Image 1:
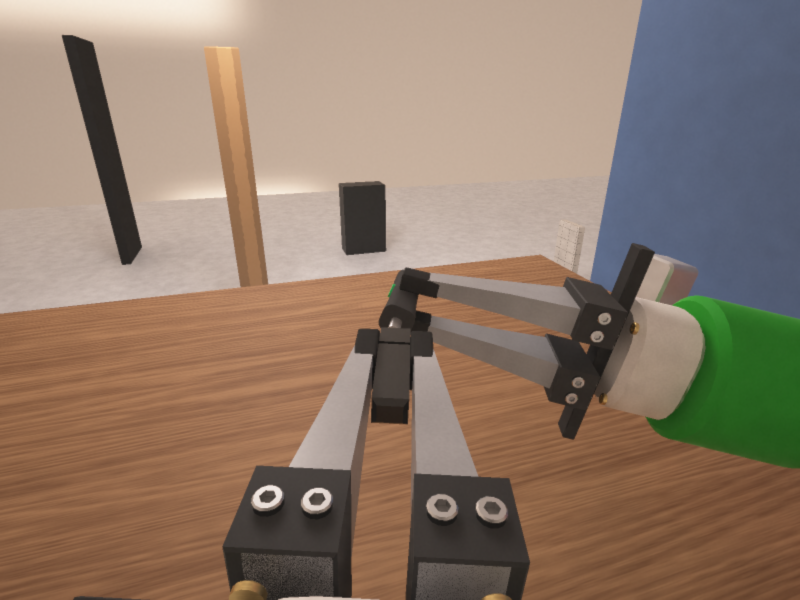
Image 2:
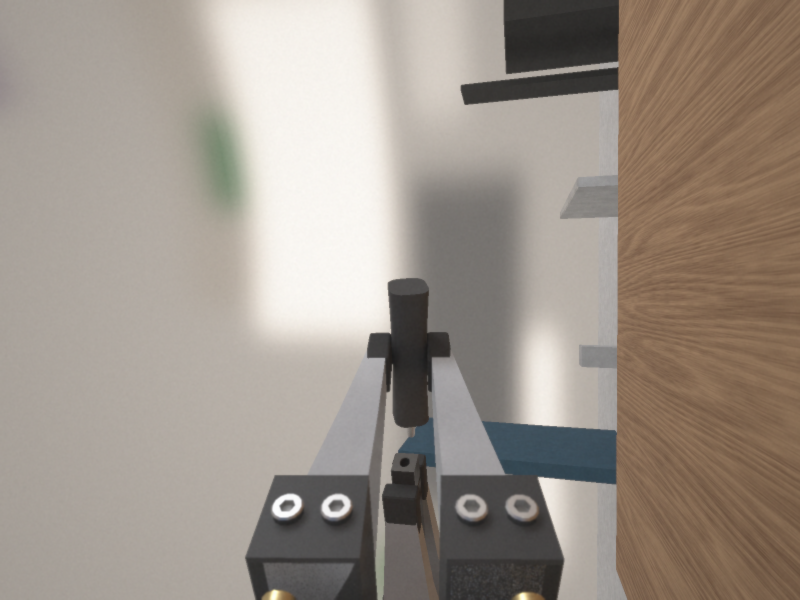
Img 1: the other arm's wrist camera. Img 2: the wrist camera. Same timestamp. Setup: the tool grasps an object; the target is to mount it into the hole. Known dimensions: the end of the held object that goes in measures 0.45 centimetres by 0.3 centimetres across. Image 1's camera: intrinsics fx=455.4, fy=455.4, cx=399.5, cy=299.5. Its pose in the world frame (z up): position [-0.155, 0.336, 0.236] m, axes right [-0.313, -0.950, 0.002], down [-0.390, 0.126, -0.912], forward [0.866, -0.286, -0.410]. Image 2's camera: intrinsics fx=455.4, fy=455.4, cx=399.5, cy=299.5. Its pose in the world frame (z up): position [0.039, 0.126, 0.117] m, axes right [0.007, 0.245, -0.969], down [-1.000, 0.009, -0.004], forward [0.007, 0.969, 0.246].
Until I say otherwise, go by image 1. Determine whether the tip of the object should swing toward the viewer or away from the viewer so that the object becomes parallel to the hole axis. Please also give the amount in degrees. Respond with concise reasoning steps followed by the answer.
Tip at x=393, y=329
30 mm back along its center line: x=402, y=302
If it were straight, that would be at x=396, y=297
The difference has a component of 4.5 px away from the viewer
At about 2.06 px/mm, that's 4.5 / 2.06 = 2.2 mm
Its back end leans asin(2.2 / 30) = 4° that way, so its tip points toward the viewer
Final answer: Away, 4°

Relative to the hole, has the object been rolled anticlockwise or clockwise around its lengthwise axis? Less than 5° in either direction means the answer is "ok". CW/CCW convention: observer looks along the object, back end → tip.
Anticlockwise

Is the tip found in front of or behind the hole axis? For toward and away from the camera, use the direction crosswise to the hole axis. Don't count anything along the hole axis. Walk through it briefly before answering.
Image 1: tip at x=393, y=329, hole at x=395, y=338
Image 2: tip at x=410, y=433, hole at x=404, y=462
Let g be the gap along the axis, d the offset away from image 1's camera, and s the offset to the right in image 1
s ≈ -0.7 mm
In image 1 it looks 3.4 mm out along the axis: 0.49 g - 0.87 d = 3.4
In image 2 it looks 9.6 mm out along the axis: 0.79 g - 0.13 d - 0.6 s = 9.6
Solving: g = 12.1 mm, d = 2.9 mm
Final answer: Behind

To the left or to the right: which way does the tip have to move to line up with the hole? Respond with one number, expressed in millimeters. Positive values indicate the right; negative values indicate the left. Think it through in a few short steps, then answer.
Tip at x=393, y=329, hole at x=395, y=338
Gap along the axis ≈ 12.2 mm
Pushed straight in, it lands at x=392, y=346
Its miss has a component of 2.0 px to the left
Scale that way ≈ 2.81 px/mm
Offset = 2.0 / 2.81 = 0.7 mm
Final answer: 0.7

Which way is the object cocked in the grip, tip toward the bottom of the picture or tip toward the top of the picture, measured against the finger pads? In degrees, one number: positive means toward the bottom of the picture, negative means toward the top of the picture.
0
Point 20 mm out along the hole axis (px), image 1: x=397, y=313
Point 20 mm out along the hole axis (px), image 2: x=400, y=416
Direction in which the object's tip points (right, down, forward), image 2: [0.03, 0.91, 0.41]
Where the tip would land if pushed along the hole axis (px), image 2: x=413, y=461
